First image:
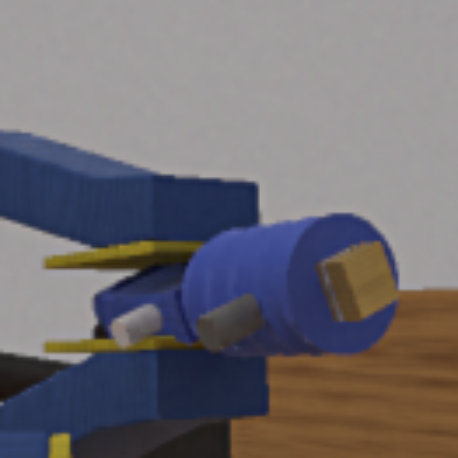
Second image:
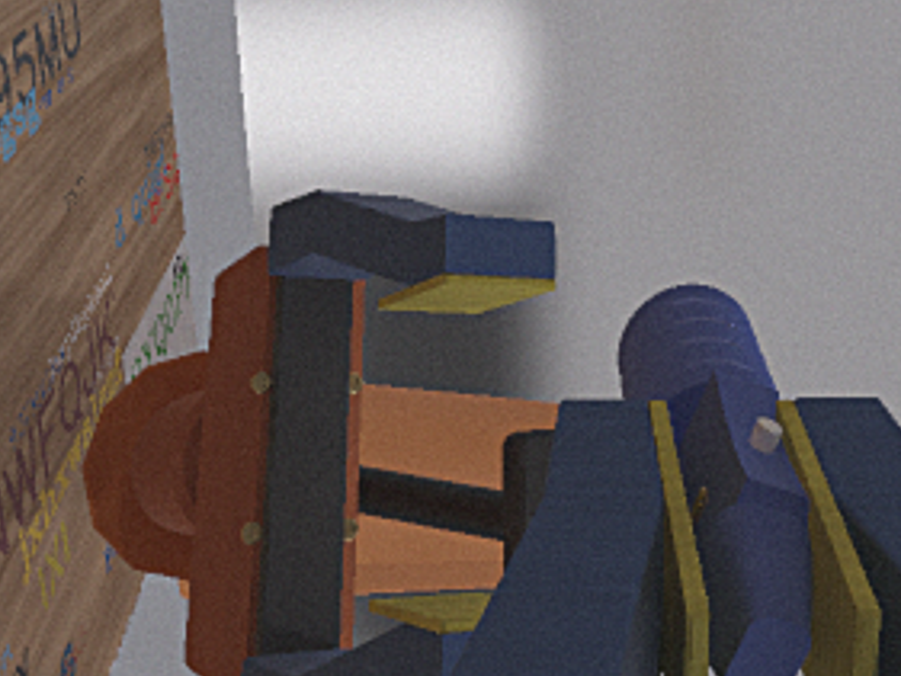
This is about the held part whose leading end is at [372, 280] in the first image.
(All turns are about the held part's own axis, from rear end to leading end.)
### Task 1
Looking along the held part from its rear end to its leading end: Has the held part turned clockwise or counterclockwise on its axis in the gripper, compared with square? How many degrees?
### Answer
21 deg clockwise
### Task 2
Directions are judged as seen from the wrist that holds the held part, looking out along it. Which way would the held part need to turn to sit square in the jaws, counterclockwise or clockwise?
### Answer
counterclockwise
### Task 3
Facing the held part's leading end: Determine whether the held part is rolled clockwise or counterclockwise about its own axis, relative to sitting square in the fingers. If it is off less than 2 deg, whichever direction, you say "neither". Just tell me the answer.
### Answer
counterclockwise
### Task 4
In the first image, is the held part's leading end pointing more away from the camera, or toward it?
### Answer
toward
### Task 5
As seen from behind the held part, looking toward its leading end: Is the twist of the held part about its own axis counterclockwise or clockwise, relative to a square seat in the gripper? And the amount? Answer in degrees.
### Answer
21 deg clockwise
